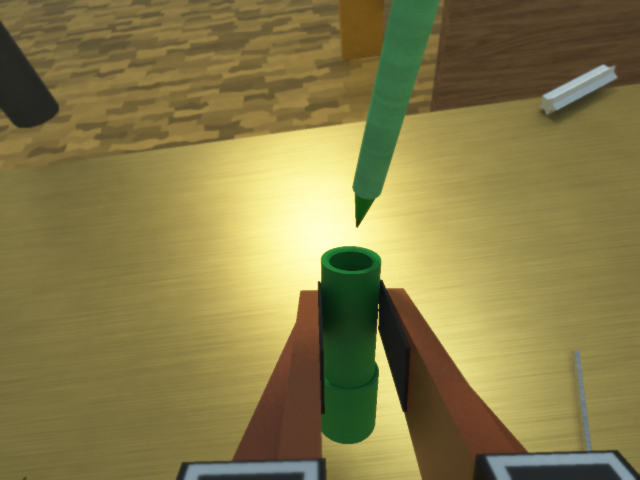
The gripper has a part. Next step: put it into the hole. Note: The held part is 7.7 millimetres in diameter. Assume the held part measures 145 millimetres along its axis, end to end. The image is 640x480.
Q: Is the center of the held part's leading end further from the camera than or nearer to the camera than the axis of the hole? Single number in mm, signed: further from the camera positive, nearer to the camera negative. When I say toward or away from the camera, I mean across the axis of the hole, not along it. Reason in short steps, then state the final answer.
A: Leading end at [356, 226], hole at [351, 259]
Gap along the axis ≈ 6.8 mm
Pushed straight in, it lands at [356, 248]
Its miss has a component of 11.1 px further from the camera
Scale that way ≈ 1.57 px/mm
Offset = 11.1 / 1.57 = 7.1 mm
Answer: +7.1
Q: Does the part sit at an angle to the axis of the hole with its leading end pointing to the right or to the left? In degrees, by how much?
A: 8 degrees left
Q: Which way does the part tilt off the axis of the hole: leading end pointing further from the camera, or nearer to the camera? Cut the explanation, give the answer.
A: further
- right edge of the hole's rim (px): [372, 259]
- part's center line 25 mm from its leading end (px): [374, 161]
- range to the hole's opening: 11.3 cm
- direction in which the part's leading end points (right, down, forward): [-0.09, 0.60, 0.80]
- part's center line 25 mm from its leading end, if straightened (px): [360, 138]
